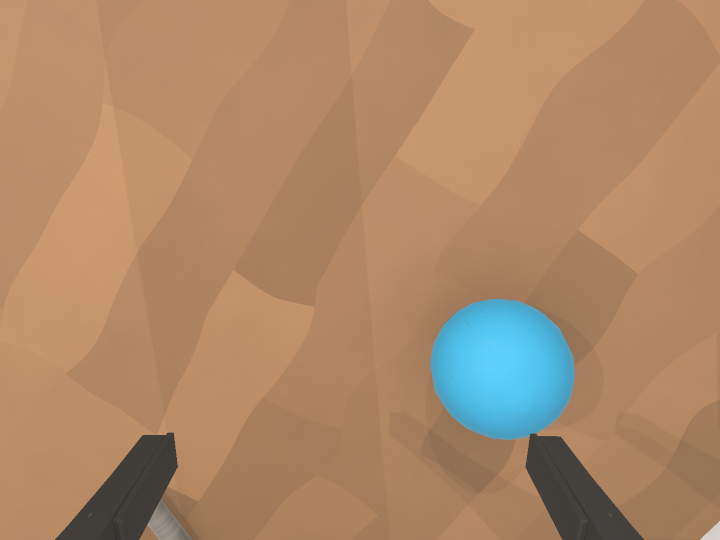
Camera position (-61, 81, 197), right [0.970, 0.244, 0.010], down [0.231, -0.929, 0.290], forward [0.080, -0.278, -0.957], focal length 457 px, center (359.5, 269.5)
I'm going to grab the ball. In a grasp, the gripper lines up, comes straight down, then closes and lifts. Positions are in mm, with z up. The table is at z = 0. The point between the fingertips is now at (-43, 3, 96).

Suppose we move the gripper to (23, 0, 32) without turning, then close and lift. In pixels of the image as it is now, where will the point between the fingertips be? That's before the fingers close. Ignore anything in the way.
(508, 383)

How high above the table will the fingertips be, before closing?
32 mm

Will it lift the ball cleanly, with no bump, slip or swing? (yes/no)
yes
